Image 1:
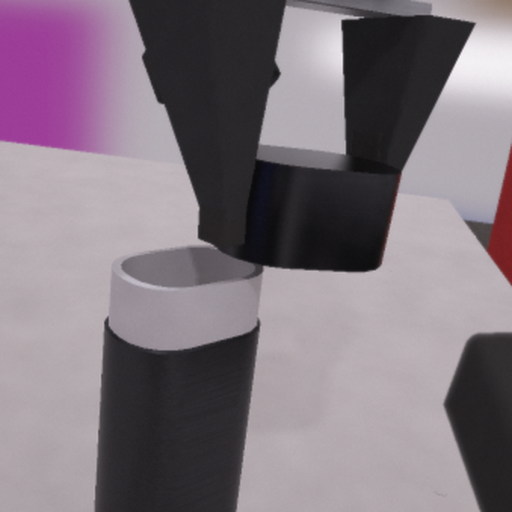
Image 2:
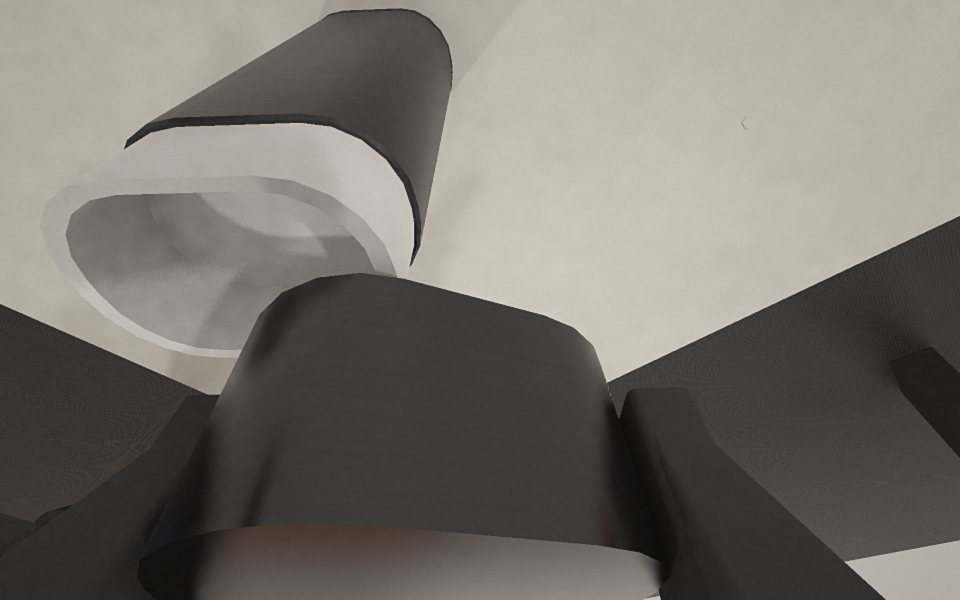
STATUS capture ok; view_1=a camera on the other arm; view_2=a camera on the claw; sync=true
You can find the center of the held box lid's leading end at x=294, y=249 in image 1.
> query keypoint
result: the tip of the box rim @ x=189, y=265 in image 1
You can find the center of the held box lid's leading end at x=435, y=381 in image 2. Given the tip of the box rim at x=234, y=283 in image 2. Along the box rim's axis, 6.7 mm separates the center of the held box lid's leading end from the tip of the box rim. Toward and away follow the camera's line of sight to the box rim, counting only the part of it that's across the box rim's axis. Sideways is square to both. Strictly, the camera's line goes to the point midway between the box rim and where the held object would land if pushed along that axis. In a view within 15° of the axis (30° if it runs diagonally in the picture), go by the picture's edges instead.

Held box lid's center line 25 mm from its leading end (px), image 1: x=308, y=173
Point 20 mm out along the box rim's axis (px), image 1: x=195, y=204
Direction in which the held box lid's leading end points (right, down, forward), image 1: [-0.13, 0.96, 0.25]
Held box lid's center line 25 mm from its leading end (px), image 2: x=428, y=547
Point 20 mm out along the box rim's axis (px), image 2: x=159, y=391
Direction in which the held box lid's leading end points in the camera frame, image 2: [-0.05, -0.69, 0.72]
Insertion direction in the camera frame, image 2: [0.01, -0.69, 0.73]
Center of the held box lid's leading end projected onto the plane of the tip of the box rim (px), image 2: x=438, y=350
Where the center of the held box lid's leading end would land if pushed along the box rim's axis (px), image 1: x=292, y=269
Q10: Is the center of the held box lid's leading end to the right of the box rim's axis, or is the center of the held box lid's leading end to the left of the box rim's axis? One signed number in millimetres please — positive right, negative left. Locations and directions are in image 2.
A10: 33.5
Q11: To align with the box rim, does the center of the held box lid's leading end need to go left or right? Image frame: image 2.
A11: Left
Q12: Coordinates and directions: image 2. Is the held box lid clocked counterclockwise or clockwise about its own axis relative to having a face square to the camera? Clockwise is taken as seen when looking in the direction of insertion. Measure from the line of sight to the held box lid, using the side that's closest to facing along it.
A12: Clockwise
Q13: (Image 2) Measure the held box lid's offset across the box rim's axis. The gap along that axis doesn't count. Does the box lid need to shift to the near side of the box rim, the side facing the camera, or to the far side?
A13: near
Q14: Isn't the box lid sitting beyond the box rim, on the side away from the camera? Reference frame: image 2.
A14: Yes
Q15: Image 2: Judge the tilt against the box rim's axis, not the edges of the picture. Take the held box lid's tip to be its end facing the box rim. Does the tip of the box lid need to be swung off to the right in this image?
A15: Yes.
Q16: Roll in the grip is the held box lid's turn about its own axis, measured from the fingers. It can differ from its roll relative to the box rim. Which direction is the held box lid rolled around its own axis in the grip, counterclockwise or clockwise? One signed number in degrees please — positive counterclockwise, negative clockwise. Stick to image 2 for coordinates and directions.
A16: -23
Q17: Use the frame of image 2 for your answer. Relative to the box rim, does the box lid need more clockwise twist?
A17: No.
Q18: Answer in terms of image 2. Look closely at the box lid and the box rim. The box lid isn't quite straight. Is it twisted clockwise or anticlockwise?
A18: clockwise
